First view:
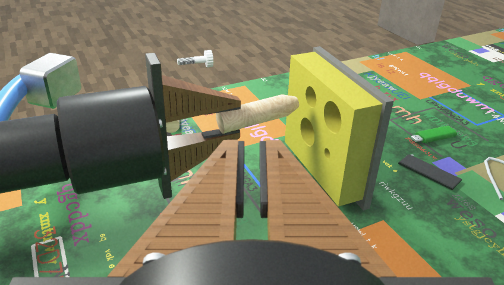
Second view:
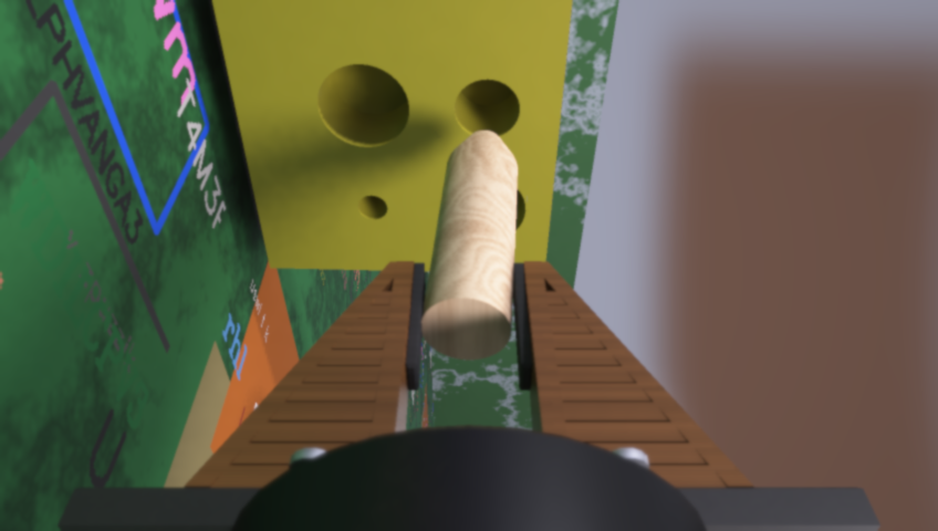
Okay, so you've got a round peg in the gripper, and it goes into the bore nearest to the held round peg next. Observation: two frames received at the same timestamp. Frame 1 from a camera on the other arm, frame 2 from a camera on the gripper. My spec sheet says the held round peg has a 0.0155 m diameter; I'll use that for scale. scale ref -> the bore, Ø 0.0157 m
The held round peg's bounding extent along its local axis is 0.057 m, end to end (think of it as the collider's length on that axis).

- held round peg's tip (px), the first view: (296, 102)
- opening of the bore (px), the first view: (310, 97)
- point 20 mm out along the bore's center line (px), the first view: (285, 102)
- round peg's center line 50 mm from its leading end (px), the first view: (229, 119)
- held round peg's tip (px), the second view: (484, 146)
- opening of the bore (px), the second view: (487, 109)
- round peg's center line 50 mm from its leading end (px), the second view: (468, 301)
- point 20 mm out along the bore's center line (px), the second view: (486, 154)
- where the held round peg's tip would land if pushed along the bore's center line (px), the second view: (484, 118)
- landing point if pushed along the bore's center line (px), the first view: (312, 99)

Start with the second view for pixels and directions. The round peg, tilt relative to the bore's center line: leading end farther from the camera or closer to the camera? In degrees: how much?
closer, 1.9 degrees

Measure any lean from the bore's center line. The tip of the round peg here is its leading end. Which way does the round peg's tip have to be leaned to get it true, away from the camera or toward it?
Away

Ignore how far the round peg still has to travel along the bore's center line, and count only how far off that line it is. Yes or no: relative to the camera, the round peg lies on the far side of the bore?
Yes

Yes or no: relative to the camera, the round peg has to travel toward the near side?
Yes
